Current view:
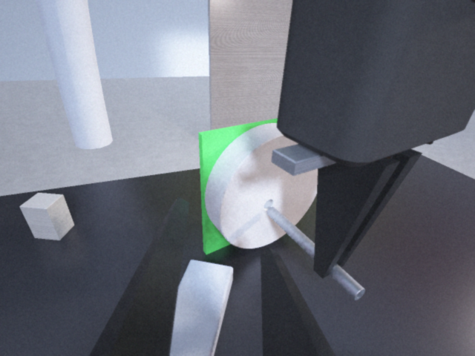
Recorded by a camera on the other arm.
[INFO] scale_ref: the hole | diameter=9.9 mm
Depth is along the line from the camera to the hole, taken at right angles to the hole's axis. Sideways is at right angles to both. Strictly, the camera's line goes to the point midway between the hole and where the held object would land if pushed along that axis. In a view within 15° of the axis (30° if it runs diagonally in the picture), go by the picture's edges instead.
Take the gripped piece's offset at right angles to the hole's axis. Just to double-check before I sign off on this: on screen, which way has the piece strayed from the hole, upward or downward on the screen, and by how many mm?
Downward, 3 mm
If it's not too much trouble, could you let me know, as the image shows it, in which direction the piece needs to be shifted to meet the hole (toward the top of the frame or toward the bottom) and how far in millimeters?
Toward the top of the frame, 3 mm
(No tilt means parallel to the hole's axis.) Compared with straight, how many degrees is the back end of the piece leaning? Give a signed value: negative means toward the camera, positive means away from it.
-5°
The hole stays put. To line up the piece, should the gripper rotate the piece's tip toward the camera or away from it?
Rotate the tip 5° toward the camera.
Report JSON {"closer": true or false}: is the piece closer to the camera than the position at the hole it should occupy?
{"closer": false}
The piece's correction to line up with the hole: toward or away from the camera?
Toward
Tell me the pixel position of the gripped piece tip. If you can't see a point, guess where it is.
(271, 210)
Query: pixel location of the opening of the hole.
(268, 204)
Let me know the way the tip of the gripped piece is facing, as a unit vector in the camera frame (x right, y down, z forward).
[-0.46, -0.43, 0.78]
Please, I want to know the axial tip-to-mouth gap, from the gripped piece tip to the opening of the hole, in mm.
4 mm
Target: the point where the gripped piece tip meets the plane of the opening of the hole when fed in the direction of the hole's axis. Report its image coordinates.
(268, 208)
